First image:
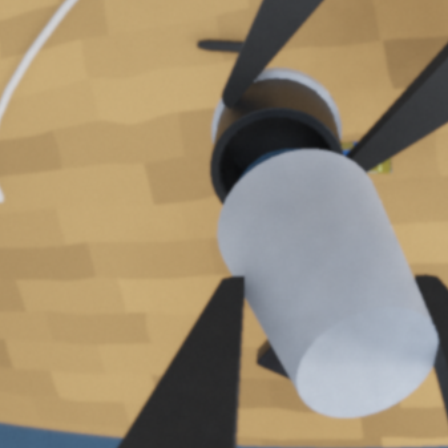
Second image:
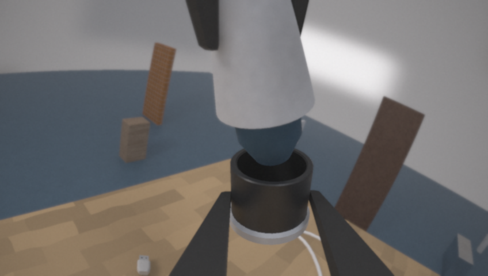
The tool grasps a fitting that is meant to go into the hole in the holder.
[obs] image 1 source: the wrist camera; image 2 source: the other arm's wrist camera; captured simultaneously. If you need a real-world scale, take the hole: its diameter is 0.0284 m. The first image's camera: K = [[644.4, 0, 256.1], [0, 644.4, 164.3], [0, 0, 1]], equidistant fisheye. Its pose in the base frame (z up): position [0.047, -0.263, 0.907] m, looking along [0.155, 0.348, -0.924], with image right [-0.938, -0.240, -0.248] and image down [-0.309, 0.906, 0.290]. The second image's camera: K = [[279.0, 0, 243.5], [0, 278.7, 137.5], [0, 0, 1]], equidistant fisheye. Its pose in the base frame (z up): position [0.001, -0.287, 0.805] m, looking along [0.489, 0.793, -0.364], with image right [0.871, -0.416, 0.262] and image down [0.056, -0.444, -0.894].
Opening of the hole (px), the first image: (277, 172)
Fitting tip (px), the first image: (277, 178)
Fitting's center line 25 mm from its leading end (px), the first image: (303, 231)
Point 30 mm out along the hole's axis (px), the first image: (279, 235)
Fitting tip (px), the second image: (272, 154)
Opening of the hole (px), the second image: (272, 161)
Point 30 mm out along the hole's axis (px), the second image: (275, 89)
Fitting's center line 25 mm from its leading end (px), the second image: (264, 97)
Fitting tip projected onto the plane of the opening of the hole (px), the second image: (272, 161)
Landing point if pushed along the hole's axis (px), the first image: (277, 172)

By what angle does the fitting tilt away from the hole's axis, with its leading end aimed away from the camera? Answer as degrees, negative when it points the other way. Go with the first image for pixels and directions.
-1

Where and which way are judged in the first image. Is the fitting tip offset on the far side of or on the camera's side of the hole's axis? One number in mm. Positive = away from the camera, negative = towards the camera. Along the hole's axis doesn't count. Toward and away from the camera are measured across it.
+0.1

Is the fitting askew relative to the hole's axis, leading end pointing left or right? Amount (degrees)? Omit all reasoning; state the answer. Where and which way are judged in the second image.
9 degrees right

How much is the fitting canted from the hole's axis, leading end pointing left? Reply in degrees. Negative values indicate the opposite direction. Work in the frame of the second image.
-9
